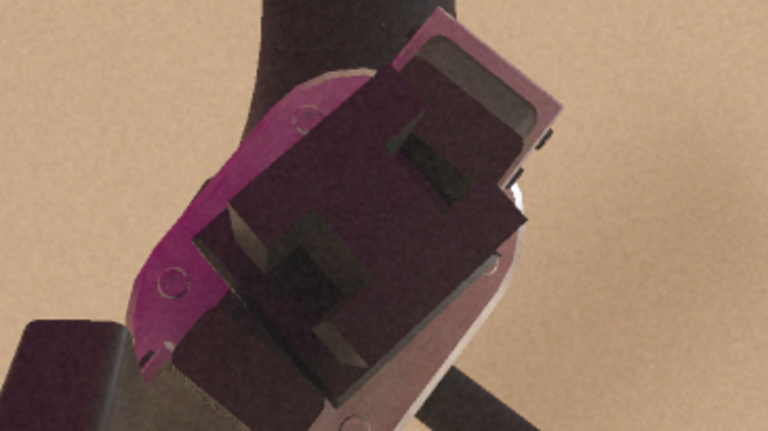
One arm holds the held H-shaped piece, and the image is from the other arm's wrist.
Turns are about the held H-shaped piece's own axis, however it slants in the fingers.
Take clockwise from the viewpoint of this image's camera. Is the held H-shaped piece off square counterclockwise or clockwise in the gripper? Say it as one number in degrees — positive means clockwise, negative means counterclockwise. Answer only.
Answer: 10

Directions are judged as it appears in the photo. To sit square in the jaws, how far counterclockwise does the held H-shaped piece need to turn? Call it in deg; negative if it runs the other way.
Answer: 10

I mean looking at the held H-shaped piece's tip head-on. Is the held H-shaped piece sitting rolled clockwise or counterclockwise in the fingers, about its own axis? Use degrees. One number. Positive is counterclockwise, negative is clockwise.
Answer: -10

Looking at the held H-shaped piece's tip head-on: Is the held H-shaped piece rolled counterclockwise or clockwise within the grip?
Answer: clockwise
